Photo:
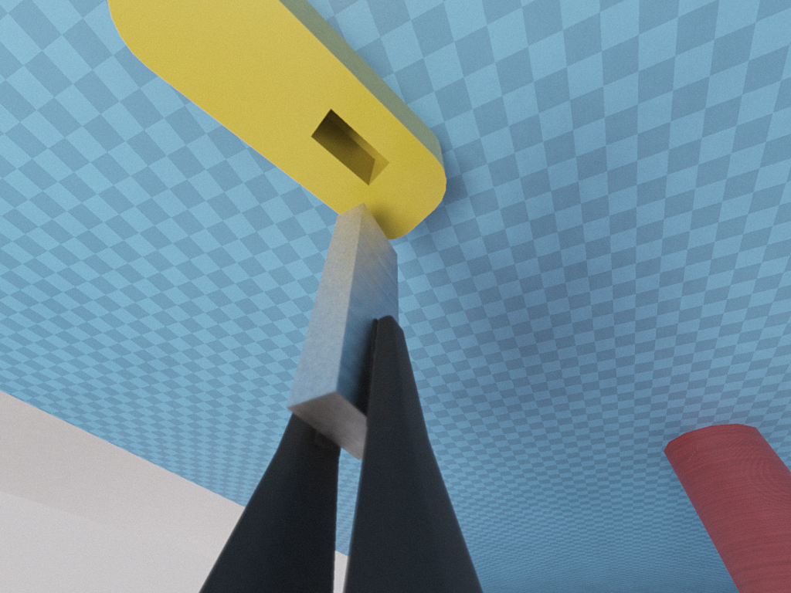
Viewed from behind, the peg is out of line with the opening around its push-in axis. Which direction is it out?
Clockwise

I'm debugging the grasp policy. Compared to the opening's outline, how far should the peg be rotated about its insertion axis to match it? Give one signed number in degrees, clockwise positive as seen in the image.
-19°

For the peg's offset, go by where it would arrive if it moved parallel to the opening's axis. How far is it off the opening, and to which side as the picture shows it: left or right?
12.4 mm to the right

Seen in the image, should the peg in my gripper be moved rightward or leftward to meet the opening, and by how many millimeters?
Leftward, 12.4 mm

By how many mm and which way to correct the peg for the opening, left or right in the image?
12.4 mm left

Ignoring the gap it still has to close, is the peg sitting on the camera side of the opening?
No

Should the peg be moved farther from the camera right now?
No

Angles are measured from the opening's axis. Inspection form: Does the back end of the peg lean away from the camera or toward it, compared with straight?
The back end leans 2° toward the camera.

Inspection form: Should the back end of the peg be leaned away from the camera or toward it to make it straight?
The back end should be leaned 2° away from the camera.

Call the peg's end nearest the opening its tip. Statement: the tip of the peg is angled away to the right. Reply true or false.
false

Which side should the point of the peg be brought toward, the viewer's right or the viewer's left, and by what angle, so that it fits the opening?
The viewer's right, 2°
